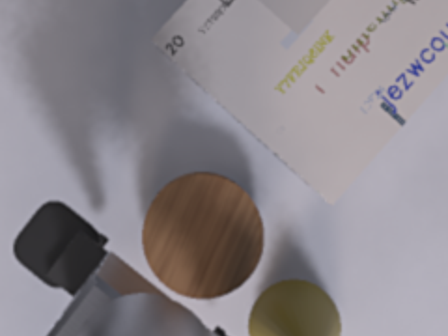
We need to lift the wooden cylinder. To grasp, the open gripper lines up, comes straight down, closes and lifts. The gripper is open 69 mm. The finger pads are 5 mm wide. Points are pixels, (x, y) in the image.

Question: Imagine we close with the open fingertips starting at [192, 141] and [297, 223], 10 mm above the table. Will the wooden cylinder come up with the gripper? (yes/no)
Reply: no
